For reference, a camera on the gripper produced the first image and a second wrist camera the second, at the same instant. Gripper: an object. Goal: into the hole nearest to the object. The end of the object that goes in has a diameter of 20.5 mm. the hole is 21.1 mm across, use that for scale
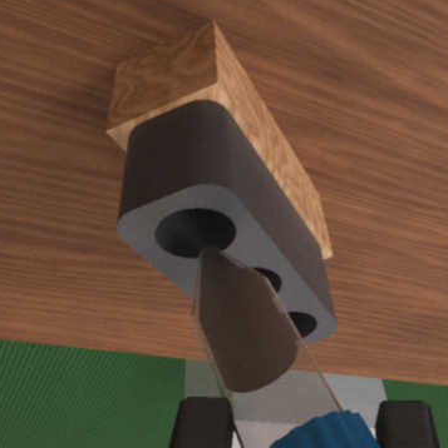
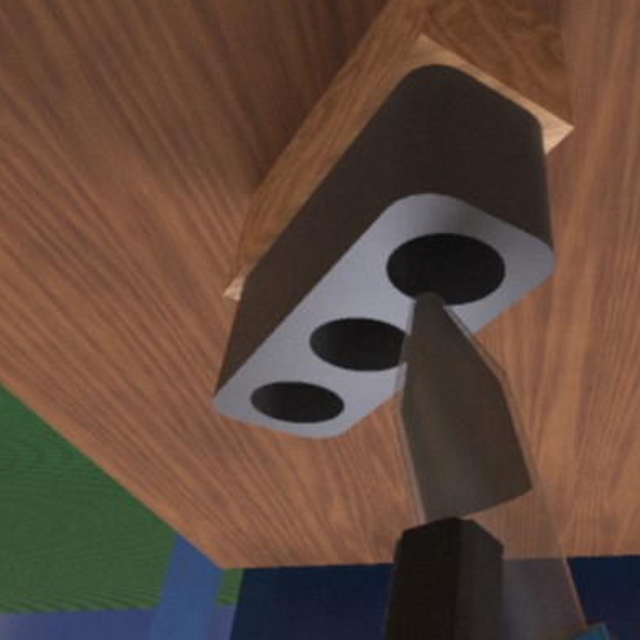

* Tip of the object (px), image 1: (208, 253)
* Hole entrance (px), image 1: (196, 234)
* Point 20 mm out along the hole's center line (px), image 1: (196, 302)
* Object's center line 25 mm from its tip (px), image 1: (242, 324)
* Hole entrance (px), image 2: (446, 271)
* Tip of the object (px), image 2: (424, 298)
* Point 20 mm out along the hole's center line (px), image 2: (442, 372)
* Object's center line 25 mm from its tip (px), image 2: (460, 432)
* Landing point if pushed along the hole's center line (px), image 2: (425, 289)
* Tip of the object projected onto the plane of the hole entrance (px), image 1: (208, 247)
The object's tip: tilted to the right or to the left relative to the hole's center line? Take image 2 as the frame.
Left
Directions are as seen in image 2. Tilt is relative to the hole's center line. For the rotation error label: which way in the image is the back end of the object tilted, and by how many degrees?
Right, 16°
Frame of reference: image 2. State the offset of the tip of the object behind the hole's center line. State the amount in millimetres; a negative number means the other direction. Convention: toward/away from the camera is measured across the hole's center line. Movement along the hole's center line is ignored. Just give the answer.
5.7
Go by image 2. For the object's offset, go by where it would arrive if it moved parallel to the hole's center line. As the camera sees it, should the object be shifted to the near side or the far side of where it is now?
the near side
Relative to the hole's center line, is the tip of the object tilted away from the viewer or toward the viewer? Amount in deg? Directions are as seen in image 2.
10° toward
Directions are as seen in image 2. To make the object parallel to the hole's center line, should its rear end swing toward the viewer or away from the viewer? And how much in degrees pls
10° toward
